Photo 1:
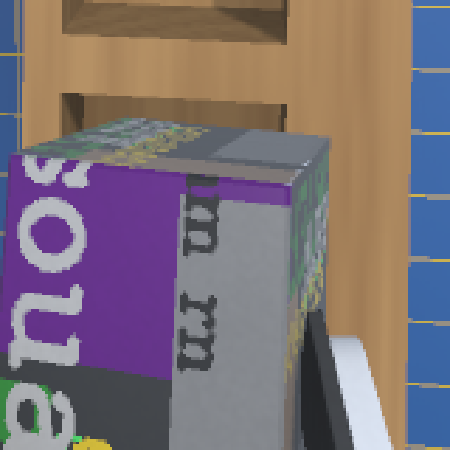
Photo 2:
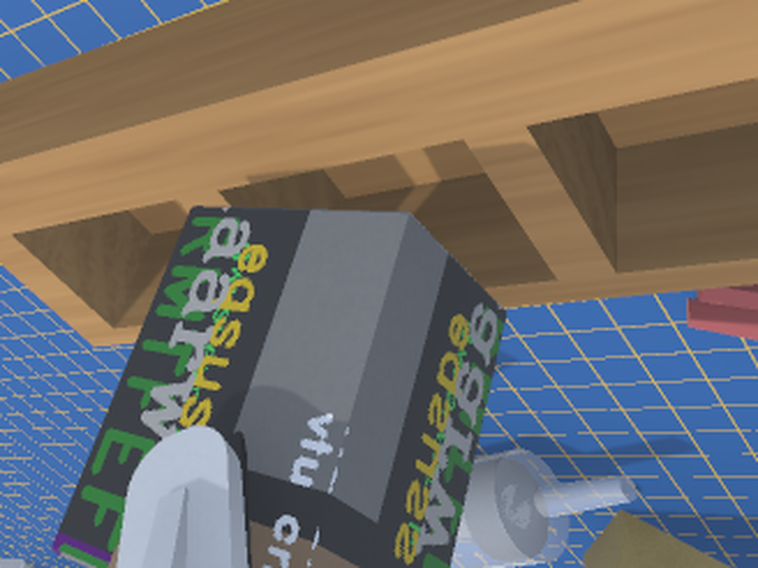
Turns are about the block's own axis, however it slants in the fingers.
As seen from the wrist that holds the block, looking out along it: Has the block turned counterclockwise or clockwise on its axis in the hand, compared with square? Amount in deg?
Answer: clockwise, 3 deg
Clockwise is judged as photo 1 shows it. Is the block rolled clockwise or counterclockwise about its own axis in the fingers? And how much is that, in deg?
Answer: clockwise, 3 deg
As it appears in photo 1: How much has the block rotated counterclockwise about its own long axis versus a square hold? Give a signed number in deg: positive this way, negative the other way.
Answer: -3
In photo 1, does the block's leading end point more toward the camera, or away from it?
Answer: away
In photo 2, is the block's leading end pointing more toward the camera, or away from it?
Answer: away
